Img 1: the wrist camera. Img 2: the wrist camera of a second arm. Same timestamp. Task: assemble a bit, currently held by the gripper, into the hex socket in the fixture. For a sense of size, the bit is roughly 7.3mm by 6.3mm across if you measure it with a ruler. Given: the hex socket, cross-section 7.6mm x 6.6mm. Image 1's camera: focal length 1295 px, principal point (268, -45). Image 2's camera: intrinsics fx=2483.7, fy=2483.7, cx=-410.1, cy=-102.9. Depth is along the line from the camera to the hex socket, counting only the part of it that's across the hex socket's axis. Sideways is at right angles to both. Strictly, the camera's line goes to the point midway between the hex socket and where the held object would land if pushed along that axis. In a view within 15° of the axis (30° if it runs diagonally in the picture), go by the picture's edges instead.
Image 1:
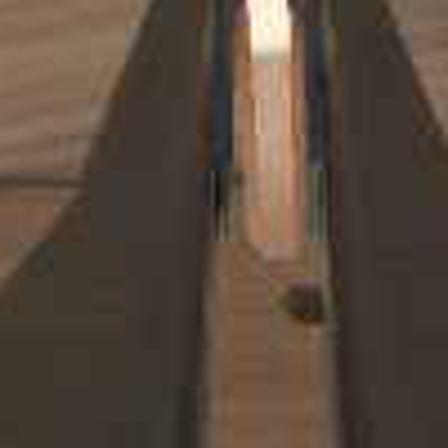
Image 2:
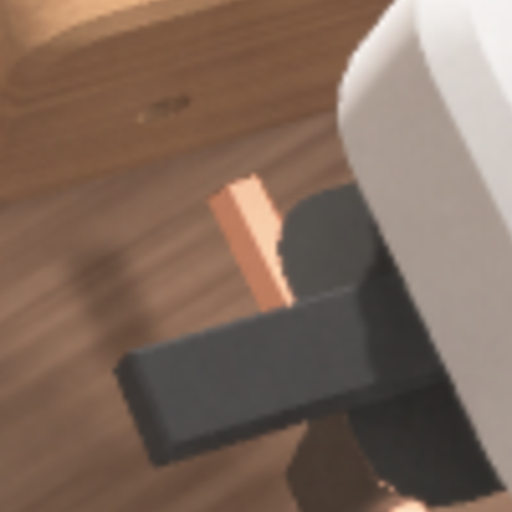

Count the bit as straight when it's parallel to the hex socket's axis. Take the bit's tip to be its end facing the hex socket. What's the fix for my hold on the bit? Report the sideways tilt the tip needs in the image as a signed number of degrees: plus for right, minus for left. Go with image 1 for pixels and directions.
-2°
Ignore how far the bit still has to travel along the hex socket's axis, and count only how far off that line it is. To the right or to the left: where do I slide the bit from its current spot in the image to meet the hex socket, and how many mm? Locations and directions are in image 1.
To the right, 4 mm
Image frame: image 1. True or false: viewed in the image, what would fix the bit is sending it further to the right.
True
